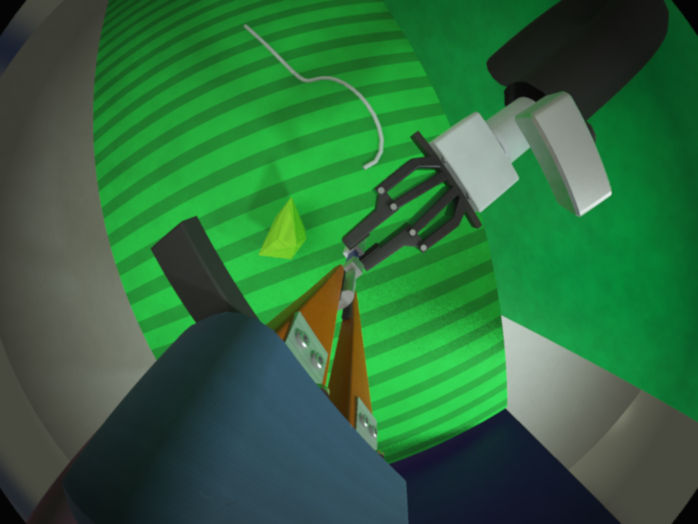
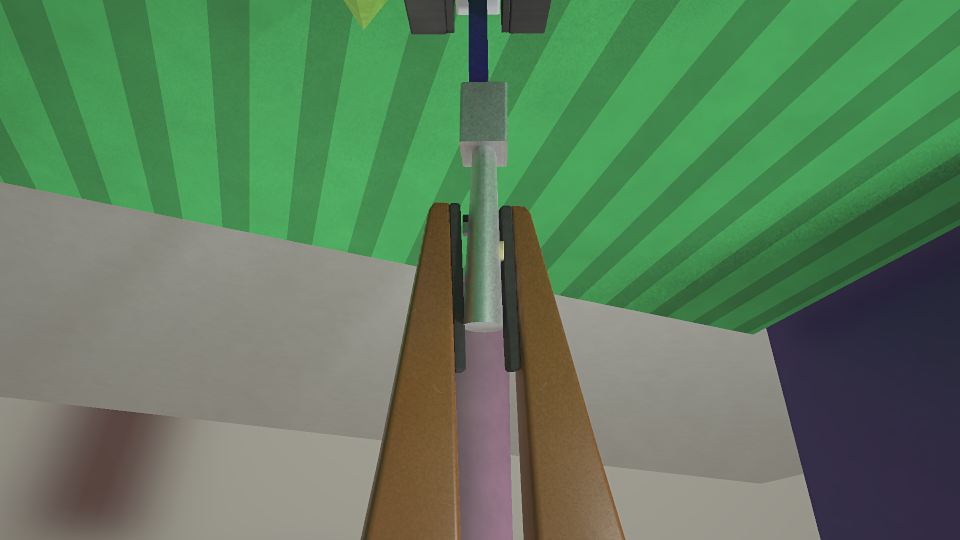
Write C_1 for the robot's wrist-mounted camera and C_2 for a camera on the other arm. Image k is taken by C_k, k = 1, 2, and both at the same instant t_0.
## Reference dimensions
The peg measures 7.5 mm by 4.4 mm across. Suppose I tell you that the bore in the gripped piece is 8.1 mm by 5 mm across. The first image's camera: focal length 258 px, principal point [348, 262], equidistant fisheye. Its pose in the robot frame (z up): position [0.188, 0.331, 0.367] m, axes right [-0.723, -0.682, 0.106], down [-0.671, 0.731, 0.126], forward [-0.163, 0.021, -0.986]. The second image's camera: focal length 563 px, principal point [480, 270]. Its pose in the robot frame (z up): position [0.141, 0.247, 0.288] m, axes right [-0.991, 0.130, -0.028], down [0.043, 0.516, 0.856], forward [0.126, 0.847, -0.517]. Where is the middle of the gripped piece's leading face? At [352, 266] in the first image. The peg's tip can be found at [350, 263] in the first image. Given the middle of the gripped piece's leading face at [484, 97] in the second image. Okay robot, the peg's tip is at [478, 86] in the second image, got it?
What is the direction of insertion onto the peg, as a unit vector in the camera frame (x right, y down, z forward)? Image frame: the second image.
[-0.01, -0.97, 0.24]
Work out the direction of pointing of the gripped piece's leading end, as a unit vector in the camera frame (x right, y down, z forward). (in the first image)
[0.13, -0.33, 0.93]
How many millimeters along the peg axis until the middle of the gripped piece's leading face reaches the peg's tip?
3 mm
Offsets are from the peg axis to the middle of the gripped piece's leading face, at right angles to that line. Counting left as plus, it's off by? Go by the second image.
-1 mm
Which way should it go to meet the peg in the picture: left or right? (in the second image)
Left
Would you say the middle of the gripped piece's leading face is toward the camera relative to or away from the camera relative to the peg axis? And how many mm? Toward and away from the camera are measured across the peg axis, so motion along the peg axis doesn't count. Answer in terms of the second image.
Toward, 1 mm
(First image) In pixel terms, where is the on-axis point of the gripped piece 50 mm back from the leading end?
[341, 298]
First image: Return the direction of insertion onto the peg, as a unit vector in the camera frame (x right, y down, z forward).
[0.10, -0.34, 0.94]
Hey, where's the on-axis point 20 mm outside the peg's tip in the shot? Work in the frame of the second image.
[479, 166]
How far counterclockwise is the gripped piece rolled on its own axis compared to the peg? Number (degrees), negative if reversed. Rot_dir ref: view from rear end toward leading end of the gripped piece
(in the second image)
+2.0
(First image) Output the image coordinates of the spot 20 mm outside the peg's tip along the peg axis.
[347, 274]
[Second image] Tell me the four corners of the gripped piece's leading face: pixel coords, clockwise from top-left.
[460, 81], [507, 80], [507, 111], [464, 112]
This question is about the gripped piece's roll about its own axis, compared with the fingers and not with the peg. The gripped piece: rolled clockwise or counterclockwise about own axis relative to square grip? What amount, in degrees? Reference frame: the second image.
Counterclockwise, 15.3°
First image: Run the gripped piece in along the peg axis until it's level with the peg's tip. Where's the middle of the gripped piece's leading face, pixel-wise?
[352, 264]
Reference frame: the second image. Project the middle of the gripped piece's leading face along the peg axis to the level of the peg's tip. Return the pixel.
[484, 83]
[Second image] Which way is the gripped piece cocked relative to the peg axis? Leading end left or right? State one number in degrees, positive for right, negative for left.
+1.2
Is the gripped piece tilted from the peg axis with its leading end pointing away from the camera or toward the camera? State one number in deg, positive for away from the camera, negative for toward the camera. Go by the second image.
-1.1
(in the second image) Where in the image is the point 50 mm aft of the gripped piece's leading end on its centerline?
[482, 314]
